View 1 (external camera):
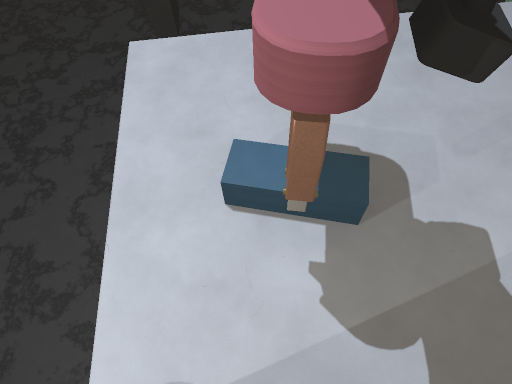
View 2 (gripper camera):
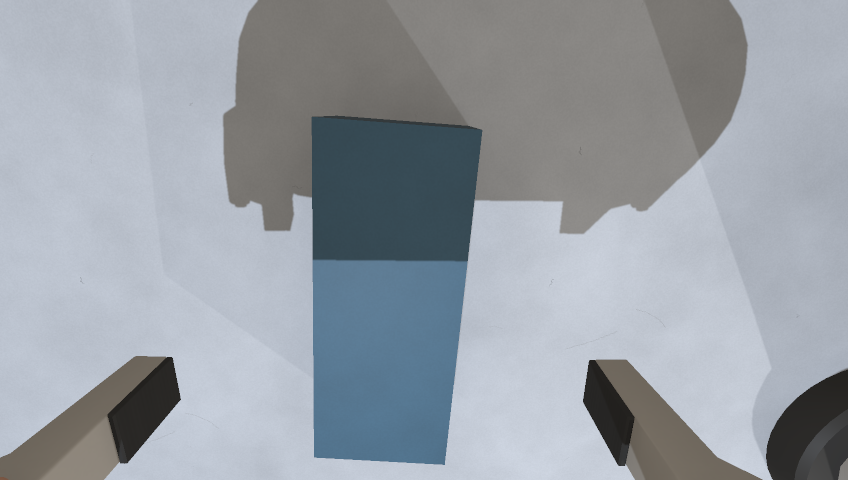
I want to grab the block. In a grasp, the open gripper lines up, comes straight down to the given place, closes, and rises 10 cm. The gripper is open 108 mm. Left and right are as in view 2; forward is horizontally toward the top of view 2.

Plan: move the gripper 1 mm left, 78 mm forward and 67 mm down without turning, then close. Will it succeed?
No

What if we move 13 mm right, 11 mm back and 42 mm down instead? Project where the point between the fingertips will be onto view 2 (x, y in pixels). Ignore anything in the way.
(429, 335)

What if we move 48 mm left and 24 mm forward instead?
(184, 298)
